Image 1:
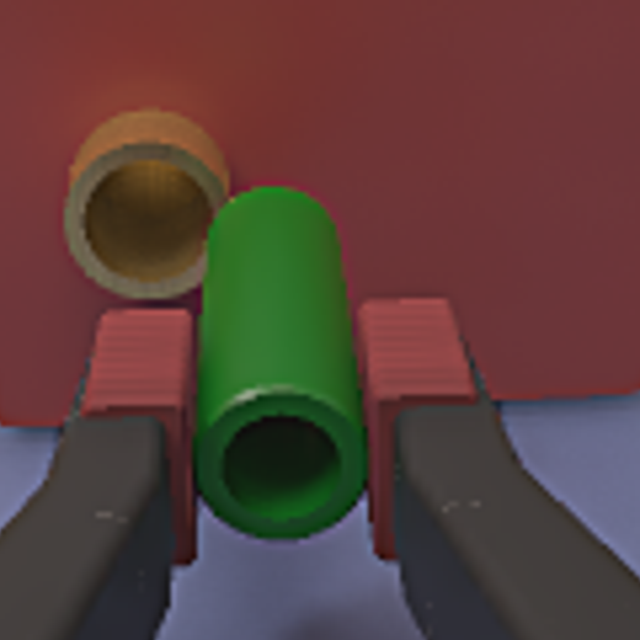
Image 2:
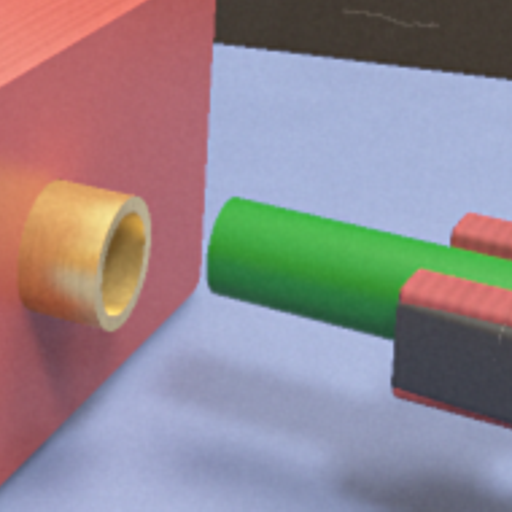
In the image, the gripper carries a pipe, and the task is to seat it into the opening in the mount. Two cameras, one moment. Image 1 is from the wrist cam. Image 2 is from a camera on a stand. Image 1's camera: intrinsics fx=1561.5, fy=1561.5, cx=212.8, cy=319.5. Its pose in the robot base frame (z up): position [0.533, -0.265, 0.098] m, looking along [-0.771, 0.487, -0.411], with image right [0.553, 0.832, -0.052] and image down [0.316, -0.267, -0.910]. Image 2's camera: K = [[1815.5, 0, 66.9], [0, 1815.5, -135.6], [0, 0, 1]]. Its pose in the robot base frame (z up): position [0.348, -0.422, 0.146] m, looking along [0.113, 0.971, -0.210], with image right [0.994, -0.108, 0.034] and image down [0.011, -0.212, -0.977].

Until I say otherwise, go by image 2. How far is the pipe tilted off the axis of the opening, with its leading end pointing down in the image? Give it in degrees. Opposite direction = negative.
-1
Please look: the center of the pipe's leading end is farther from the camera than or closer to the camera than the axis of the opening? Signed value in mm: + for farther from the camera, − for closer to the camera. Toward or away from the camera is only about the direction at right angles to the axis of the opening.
+12.5
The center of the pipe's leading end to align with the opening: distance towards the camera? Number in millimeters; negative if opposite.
+12.5
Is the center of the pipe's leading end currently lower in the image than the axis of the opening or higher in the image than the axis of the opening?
Higher
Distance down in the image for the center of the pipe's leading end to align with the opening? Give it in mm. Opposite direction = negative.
+5.8
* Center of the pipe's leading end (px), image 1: (272, 250)
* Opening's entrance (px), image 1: (148, 222)
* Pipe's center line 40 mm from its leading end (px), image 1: (279, 423)
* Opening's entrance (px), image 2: (123, 263)
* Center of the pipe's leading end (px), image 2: (226, 245)
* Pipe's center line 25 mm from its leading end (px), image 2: (387, 285)
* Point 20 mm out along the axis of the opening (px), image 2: (254, 294)
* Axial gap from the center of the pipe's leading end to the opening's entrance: 10.4 mm
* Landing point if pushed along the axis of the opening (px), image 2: (161, 230)
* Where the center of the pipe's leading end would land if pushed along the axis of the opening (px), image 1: (267, 216)
